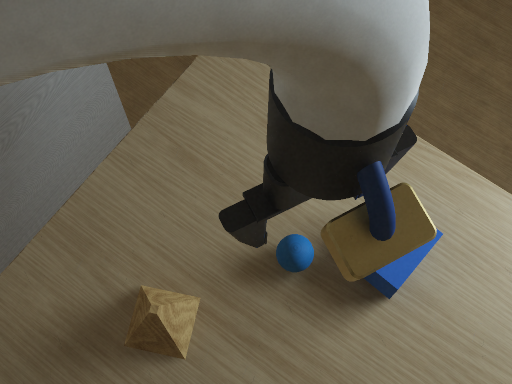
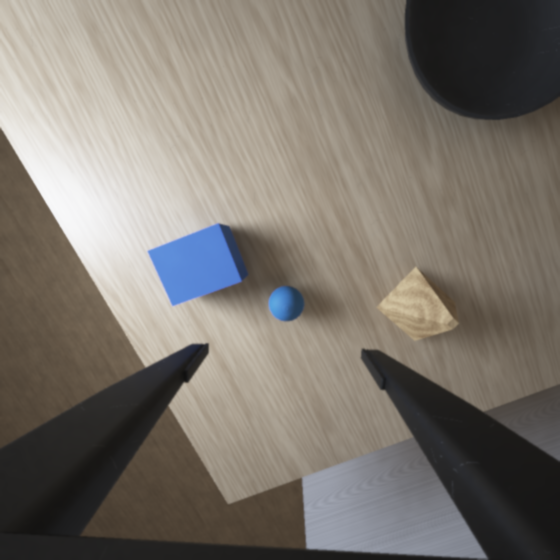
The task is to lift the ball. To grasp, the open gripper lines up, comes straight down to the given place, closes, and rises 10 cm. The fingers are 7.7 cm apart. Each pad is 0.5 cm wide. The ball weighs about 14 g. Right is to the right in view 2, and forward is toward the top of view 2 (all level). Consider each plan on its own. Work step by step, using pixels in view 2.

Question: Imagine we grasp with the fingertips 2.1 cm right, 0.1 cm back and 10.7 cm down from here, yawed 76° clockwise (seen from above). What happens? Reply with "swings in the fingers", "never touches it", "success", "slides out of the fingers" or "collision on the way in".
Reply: Open fingertips: (299, 260) and (315, 336)
Their height above the table: 2.6 cm
Way in: clear.
Between the pads: nothing. They close 0.3 cm to the side of it.
Answer: never touches it

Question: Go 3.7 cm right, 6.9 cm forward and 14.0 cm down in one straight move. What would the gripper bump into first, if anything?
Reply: Path of the gripper's tip: (284, 350) to (321, 226)
Height above the table: 13.3 cm to -0.7 cm
After 15.3 cm, a finger hits the table at (359, 228).
Answer: The table

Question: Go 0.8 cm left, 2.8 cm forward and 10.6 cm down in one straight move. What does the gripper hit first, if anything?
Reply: Path of the gripper's tip: (284, 350) to (277, 269)
Height above the table: 13.3 cm to 2.7 cm
After 9.7 cm, a finger hits the block at (234, 271).
Answer: The block

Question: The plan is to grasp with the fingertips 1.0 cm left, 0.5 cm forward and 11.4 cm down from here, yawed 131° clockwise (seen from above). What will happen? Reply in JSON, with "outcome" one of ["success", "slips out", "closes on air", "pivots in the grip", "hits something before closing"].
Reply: Open fingertips: (249, 319) and (302, 263)
Their height above the table: 1.9 cm
Way in: clear.
The fingers overlap it by 0.9 cm from their tips.
They meet a corner or a slope.
That's too steep for friction to hold.
Answer: {"outcome": "slips out"}
